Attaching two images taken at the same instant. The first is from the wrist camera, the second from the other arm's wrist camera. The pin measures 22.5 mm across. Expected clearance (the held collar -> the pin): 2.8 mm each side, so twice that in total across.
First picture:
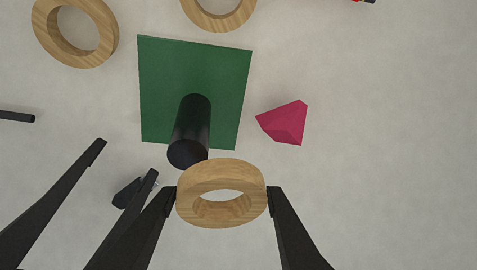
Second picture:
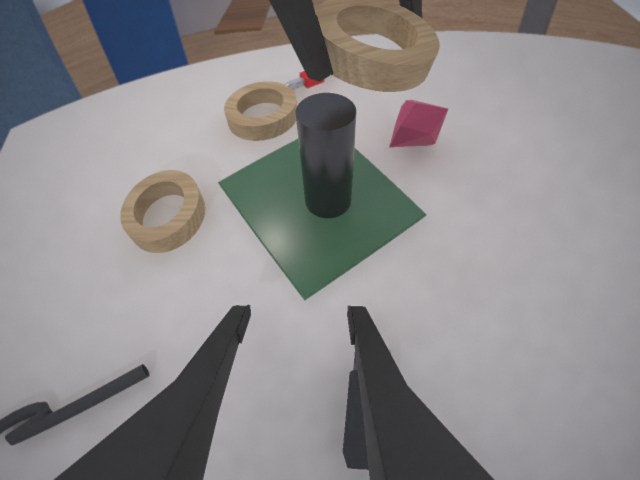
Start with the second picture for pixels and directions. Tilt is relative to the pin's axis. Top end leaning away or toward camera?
toward

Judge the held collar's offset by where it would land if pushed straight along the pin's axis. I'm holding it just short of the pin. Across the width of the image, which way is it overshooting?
To the right.

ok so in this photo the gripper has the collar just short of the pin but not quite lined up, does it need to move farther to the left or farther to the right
farther to the left

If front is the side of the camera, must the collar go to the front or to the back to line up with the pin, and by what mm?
To the front, 10.7 mm.

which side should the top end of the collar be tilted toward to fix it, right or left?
left

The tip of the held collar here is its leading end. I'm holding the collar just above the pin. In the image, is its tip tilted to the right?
No
